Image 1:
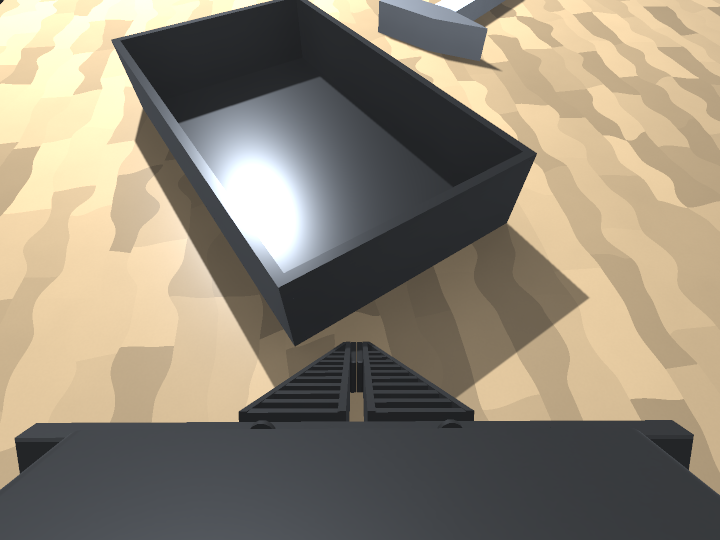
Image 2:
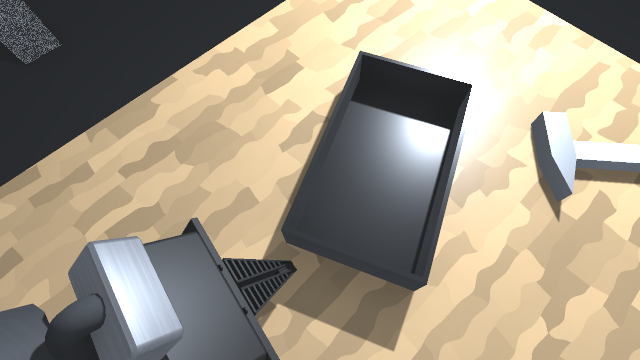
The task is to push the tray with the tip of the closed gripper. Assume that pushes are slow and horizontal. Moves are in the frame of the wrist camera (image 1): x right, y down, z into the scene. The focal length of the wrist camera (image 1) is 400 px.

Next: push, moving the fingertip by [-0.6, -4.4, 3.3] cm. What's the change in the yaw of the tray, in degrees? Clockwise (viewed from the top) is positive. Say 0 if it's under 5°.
0
